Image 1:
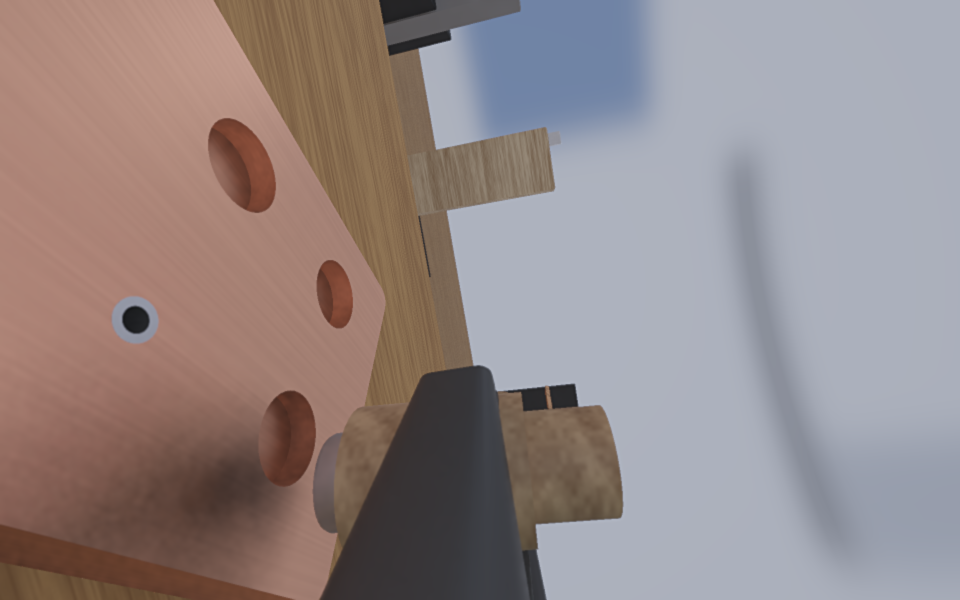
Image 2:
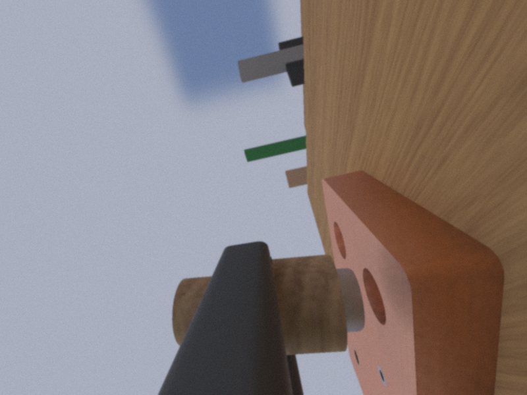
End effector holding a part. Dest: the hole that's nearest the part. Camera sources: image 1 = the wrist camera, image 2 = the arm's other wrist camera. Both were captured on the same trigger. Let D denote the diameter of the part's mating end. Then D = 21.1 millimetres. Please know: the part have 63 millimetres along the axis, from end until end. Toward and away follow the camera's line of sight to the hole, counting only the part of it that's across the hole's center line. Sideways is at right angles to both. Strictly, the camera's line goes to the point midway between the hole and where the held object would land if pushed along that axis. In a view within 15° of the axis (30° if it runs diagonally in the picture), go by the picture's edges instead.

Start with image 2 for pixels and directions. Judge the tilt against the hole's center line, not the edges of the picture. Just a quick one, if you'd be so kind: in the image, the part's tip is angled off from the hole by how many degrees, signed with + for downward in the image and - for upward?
+6°
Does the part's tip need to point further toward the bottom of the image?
No
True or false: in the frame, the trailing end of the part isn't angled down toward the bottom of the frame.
True
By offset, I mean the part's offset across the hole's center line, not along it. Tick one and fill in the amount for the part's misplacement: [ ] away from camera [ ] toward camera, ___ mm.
Toward camera, 11.3 mm
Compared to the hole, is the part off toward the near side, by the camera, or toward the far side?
Toward the near side, 11.3 mm.
